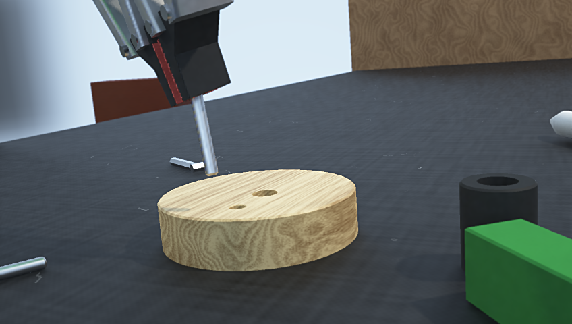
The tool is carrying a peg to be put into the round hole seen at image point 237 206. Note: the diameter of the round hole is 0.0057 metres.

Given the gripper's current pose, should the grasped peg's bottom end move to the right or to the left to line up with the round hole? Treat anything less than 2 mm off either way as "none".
right
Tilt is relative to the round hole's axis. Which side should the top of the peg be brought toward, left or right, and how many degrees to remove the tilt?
Right, 6°
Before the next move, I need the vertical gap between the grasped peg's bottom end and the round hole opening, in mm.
11.9 mm
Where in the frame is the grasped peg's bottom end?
(212, 175)
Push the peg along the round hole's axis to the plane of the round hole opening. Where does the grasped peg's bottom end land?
(215, 209)
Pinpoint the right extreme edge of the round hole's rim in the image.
(245, 205)
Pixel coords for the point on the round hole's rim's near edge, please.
(237, 208)
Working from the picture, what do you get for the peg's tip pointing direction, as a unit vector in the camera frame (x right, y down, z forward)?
[0.20, 0.98, 0.01]
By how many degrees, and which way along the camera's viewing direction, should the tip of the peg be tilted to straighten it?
10° away from the camera
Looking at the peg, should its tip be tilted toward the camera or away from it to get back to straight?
away
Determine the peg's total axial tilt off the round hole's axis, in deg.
12 degrees
